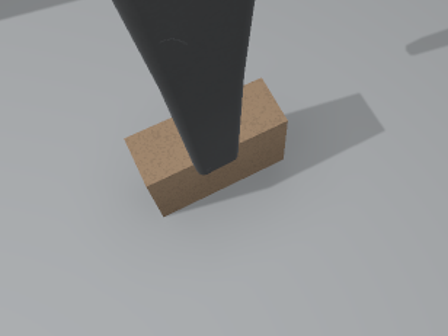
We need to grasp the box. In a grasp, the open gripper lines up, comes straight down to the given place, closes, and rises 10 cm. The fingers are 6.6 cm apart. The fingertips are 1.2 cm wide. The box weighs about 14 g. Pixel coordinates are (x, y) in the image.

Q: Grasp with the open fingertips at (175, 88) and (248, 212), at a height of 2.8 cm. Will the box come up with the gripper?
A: Yes.
